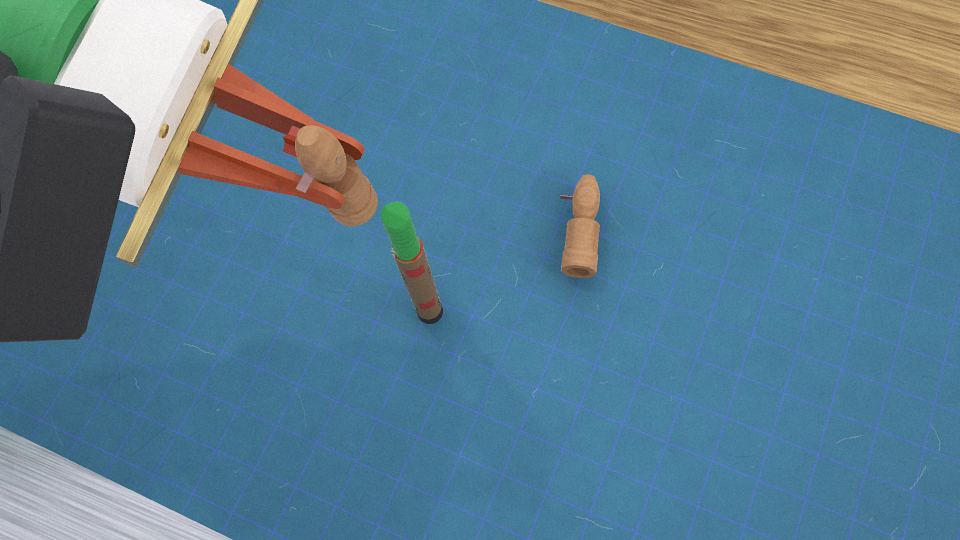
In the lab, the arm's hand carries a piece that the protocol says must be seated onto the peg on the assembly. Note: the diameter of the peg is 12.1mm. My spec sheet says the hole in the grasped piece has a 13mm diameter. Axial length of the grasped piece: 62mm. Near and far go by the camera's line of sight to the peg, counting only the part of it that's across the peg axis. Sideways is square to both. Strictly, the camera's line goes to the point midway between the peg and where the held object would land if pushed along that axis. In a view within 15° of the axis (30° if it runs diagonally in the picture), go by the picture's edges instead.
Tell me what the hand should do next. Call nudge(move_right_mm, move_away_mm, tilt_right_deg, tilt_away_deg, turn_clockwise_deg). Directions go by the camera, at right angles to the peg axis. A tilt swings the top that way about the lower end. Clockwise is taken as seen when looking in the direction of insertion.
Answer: nudge(14.1, -11.4, 4, 1, 0)
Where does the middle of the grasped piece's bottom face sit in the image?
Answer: (354, 203)
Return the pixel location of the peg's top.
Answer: (395, 214)
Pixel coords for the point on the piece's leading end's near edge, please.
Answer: (362, 224)
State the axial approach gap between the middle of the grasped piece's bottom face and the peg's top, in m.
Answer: 0.0008 m
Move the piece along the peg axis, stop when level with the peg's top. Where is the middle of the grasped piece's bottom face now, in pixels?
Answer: (354, 204)
